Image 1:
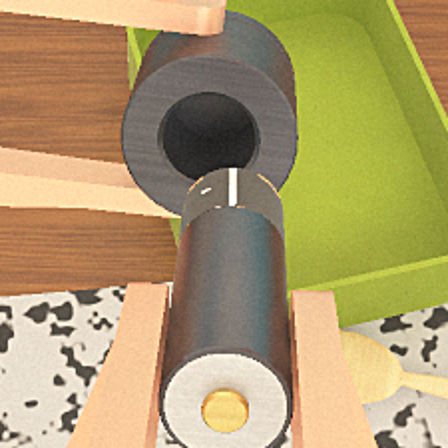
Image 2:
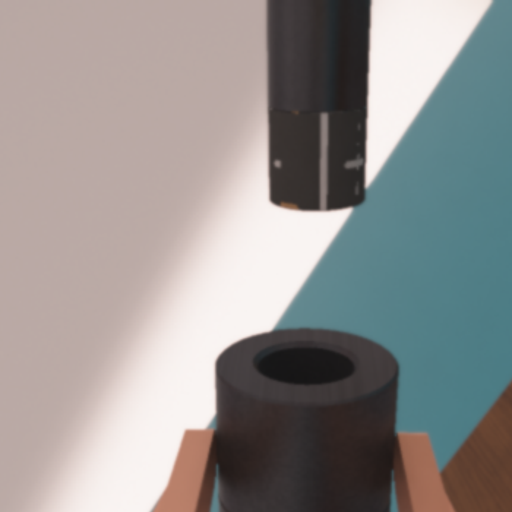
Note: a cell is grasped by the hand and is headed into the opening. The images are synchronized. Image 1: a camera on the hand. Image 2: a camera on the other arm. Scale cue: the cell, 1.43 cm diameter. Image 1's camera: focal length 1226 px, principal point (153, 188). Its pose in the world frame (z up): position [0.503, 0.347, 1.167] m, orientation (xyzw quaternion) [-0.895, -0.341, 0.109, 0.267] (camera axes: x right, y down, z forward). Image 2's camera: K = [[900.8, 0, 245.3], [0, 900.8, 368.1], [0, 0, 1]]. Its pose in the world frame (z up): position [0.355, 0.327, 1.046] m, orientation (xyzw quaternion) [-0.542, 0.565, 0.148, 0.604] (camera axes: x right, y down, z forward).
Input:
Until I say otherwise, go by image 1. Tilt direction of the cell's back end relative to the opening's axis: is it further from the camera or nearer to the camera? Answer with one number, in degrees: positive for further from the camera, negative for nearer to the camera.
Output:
-0.4
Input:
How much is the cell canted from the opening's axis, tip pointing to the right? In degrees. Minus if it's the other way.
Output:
-0.8
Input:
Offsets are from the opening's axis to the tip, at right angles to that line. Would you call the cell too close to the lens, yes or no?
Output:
No
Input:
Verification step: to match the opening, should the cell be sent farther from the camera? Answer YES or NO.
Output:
NO
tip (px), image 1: (232, 213)
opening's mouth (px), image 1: (208, 141)
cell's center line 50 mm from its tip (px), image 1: (225, 407)
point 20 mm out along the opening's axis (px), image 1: (202, 190)
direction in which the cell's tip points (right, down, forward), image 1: [0.08, -0.38, 0.92]
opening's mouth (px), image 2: (306, 361)
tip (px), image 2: (316, 201)
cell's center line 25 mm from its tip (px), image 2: (318, 20)
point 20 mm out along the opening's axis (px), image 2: (308, 235)
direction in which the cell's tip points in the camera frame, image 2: [0.02, 0.91, 0.41]
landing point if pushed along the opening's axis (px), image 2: (314, 349)
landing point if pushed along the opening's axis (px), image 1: (237, 152)
